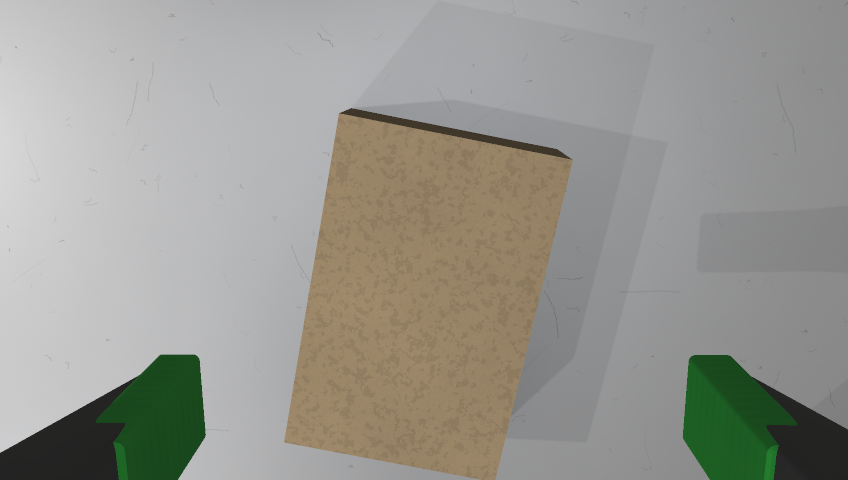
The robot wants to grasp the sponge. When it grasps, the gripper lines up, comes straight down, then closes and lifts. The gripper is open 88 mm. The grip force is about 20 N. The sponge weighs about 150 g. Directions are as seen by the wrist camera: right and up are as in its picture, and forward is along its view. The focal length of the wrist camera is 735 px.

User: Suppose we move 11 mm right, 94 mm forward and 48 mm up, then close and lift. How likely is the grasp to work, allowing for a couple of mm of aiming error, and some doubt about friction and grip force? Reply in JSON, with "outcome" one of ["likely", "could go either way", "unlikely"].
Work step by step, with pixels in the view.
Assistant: Open fingertips: (328, 179) and (611, 177)
Their height above the table: 7 mm
Way in: clear.
The fingers overlap it by 21 mm from their tips.
Width at the pads: 71 mm
Once gripped, the pads press on it about 5° from head-on.
Weight: about 150 g
Center of mass: (422, 293), 36 mm horizontally from the middle of where it's gripped
The pads can hold that.
Answer: {"outcome": "likely"}
